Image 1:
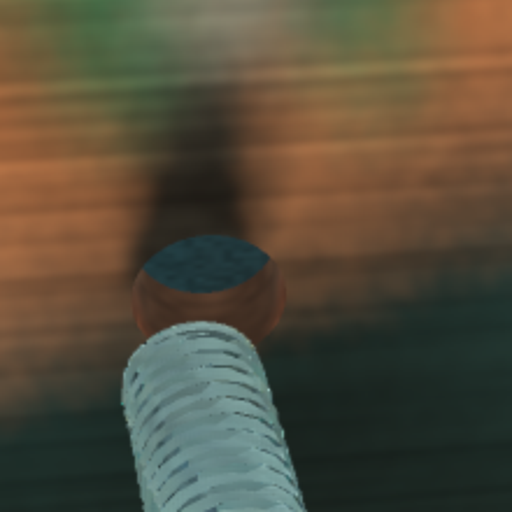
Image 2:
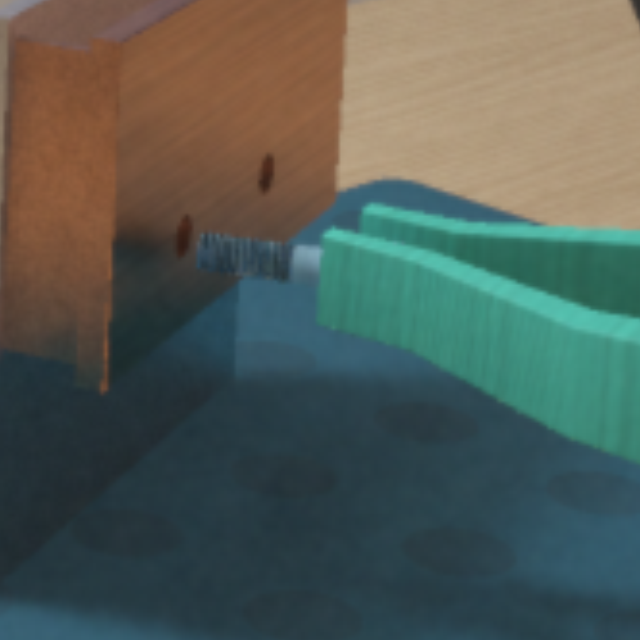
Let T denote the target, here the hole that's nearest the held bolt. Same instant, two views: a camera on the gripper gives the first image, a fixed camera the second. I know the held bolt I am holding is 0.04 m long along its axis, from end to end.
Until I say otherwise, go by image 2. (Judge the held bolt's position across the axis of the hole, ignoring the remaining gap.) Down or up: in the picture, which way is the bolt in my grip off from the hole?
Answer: down

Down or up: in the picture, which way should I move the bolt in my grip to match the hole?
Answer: up

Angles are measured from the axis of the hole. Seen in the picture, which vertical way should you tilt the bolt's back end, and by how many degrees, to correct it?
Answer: Down, 3°

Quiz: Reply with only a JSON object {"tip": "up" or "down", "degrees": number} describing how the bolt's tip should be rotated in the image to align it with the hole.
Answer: {"tip": "up", "degrees": 3}

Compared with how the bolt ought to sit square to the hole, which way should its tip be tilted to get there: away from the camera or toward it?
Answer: Away from the camera
